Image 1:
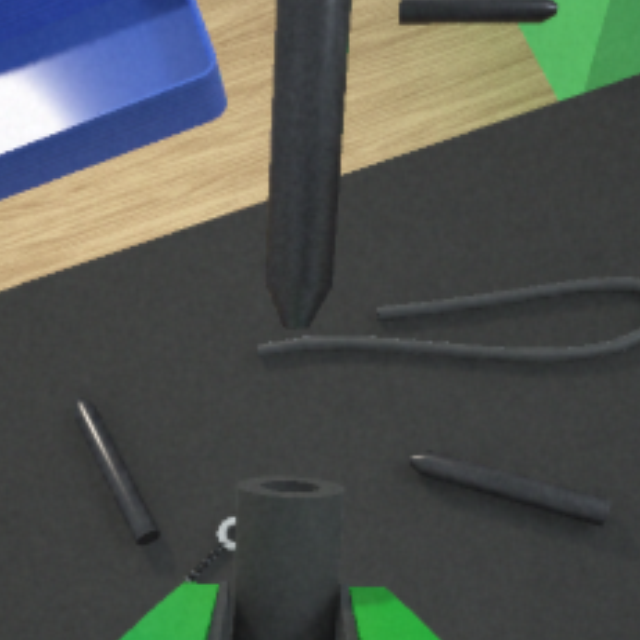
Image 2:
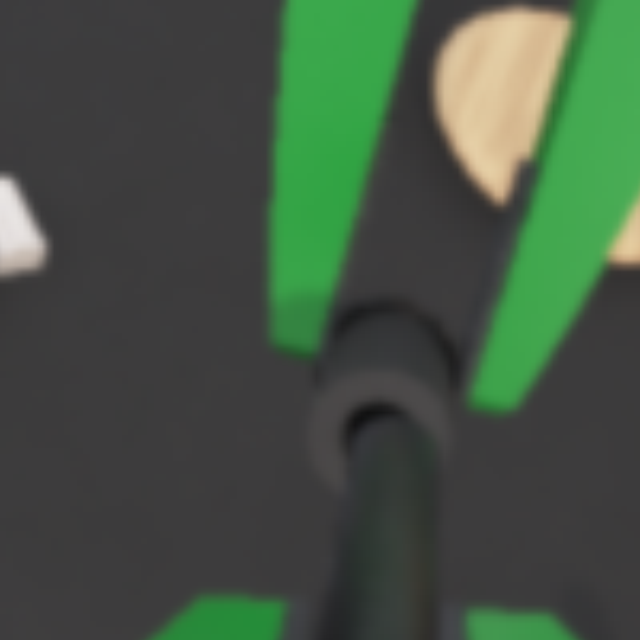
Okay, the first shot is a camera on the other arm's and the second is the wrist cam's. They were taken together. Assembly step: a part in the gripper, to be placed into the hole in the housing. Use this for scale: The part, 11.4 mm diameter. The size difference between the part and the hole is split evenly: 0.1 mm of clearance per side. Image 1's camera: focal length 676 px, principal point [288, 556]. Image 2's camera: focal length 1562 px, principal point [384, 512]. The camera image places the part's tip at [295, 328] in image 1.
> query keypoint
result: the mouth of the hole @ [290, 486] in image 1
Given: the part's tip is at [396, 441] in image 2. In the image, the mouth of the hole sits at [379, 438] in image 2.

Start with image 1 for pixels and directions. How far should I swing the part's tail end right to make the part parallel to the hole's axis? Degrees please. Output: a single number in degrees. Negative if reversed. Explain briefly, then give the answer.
Tip at [295, 328]
30 mm back along its center line: [307, 126]
If it were straight, that would be at [304, 126]
The difference has a component of 2.2 px right
At about 6.34 px/mm, that's 2.2 / 6.34 = 0.3 mm
Its tail end leans asin(0.3 / 30) = 1° that way, so its tip points left
=> -1
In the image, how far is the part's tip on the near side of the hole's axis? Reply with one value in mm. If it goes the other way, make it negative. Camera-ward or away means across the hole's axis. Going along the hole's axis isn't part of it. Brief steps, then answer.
Image 1: tip at [295, 328], hole at [290, 486]
Image 2: tip at [396, 441], hole at [379, 438]
Let g be the gap along the axis, d the offset away from image 1's camera, and s the offset to the right in image 1
s ≈ -0.3 mm
In image 1 it looks 26.6 mm out along the axis: 0.98 g + 0.19 d = 26.6
In image 2 it looks 0.2 mm out along the axis: 0.32 g + 0.93 d - 0.19 s = 0.2
Solving: g = 29.1 mm, d = -9.8 mm
=> 9.8
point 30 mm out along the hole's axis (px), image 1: [297, 324]
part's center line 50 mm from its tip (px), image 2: [381, 603]
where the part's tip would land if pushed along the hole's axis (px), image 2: [400, 378]
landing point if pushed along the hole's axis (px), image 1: [288, 496]
